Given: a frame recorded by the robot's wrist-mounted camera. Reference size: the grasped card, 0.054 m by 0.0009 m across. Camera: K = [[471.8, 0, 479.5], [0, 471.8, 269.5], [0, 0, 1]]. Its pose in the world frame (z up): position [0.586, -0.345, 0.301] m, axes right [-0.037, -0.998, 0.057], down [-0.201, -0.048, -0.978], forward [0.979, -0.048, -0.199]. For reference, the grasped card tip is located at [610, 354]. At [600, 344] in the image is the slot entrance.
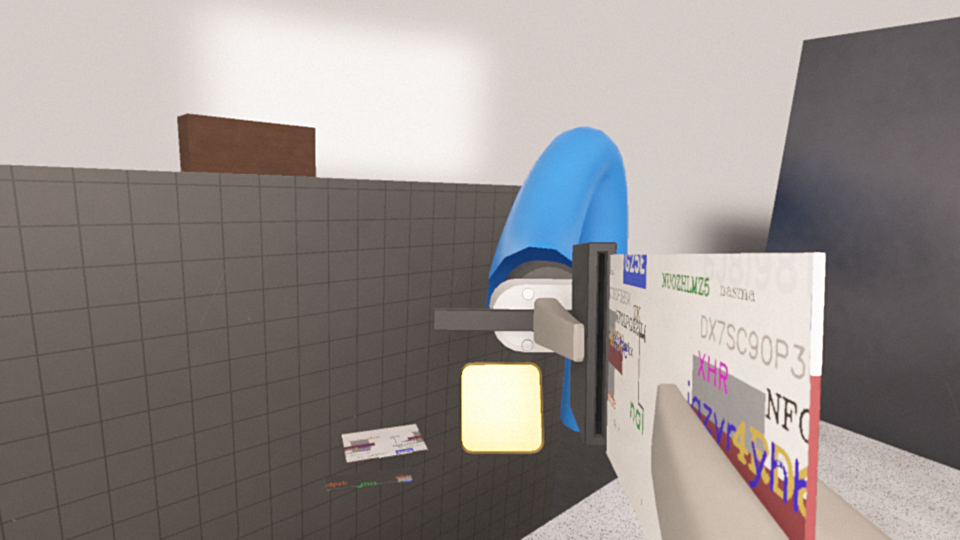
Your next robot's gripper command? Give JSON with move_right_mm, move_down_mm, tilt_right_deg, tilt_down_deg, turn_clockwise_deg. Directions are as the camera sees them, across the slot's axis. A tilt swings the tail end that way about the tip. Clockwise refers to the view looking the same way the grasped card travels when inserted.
{"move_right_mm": 0.0, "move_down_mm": 0.0, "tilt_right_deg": 0, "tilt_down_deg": 0, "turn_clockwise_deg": 0}

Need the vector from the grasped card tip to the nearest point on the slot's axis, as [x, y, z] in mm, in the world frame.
[0.0, 0.0, 0.0]

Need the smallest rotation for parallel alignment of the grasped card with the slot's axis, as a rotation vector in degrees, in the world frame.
[0, 0, 0]

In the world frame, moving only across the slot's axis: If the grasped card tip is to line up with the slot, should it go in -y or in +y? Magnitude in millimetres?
0.0 mm

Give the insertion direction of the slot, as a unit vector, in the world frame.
[0.98, -0.11, -0.16]

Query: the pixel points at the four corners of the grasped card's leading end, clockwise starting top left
[610, 259], [613, 259], [610, 447], [606, 447]

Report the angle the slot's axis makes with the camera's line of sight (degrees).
15 degrees

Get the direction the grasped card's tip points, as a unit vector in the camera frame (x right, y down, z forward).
[0.07, -0.03, 1.00]

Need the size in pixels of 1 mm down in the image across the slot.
3.3

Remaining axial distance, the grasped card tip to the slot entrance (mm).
Can't tell exactly when looking along the axis: probably 0 to 16 mm. A look from the side would help.

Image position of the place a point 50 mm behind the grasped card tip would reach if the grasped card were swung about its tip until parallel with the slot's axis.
[673, 417]

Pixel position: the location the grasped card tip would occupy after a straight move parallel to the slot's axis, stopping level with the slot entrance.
[600, 344]

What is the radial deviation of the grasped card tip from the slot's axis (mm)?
0.0 mm
